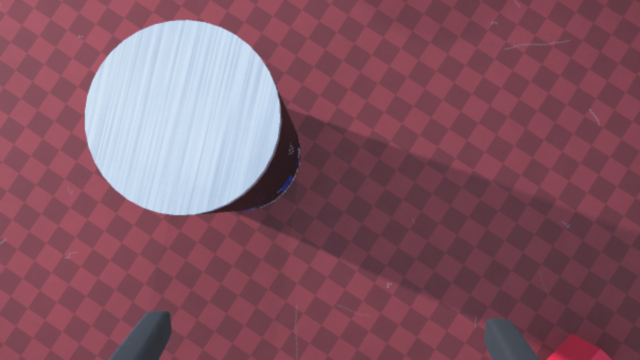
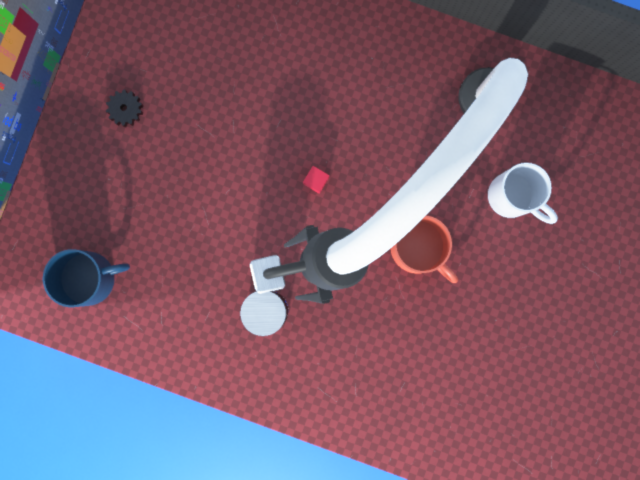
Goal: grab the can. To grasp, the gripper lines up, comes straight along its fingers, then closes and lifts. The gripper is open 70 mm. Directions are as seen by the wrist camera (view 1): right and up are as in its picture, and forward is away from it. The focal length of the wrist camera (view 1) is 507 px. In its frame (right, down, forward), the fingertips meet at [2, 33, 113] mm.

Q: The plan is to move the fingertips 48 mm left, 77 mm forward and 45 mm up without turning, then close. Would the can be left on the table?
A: No.

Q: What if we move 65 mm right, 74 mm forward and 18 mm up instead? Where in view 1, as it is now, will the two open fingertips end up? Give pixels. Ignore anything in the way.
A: [405, 217] and [596, 220]

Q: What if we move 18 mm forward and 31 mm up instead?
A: [190, 184] and [462, 189]

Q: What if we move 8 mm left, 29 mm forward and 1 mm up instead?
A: [172, 291] and [421, 297]

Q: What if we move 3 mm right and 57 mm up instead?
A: [182, 67] and [496, 71]
